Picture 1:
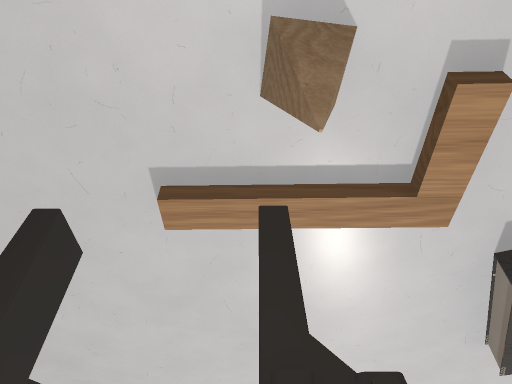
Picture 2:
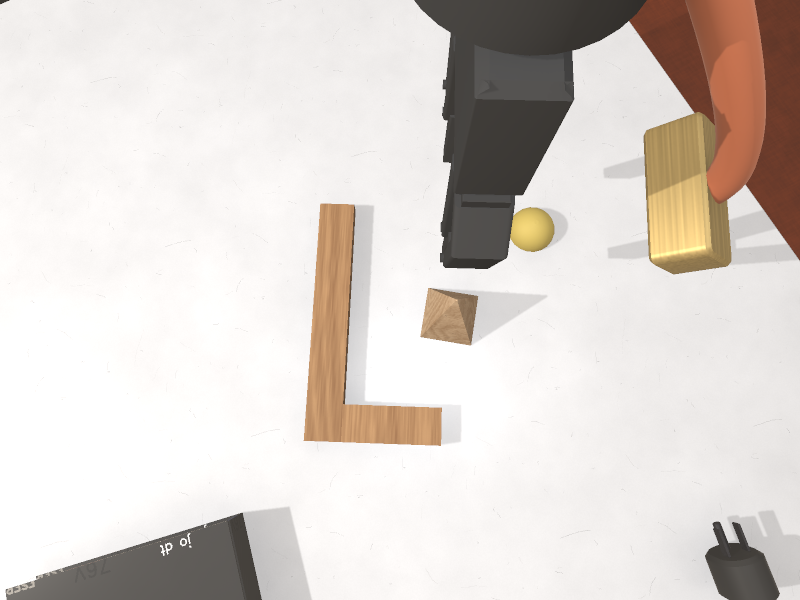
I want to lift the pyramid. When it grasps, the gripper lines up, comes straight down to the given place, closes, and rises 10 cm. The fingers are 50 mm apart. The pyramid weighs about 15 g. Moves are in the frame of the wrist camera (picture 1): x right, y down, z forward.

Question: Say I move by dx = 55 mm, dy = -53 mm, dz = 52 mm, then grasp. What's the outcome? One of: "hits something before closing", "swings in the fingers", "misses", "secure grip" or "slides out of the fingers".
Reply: secure grip

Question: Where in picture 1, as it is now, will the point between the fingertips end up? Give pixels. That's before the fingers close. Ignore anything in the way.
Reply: (333, 86)

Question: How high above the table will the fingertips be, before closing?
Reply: 22 mm
